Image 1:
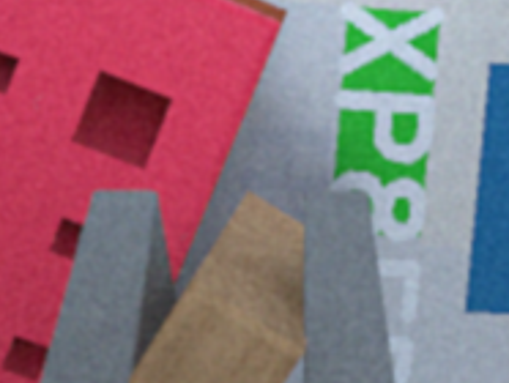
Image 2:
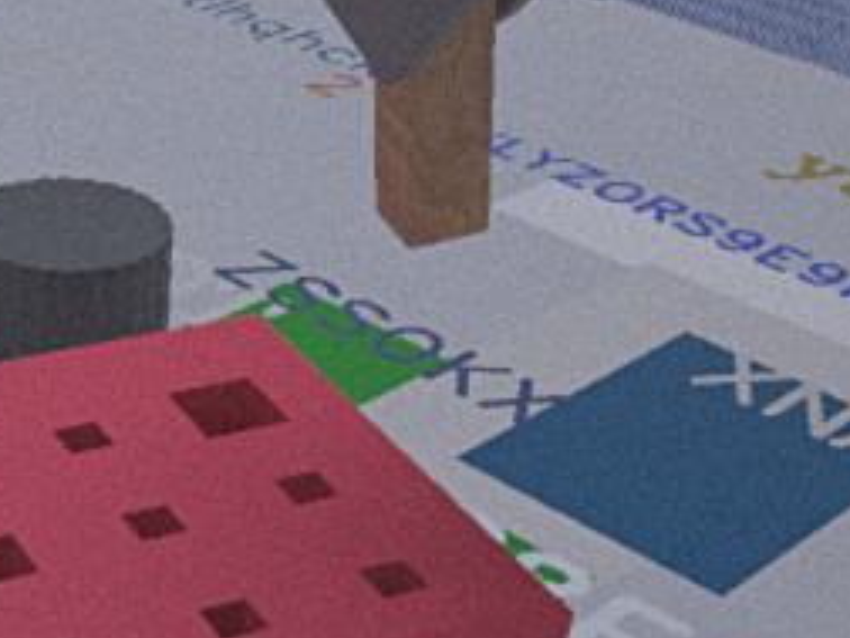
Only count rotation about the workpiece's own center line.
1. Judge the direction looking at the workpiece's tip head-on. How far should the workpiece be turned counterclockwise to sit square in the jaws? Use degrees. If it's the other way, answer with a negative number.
-32
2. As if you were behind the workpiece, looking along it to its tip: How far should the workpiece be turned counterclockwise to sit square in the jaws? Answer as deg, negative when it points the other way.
32
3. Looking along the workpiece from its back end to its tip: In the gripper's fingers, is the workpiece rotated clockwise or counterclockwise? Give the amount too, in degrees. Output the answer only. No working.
Clockwise, 32°
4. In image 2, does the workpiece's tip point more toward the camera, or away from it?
Away
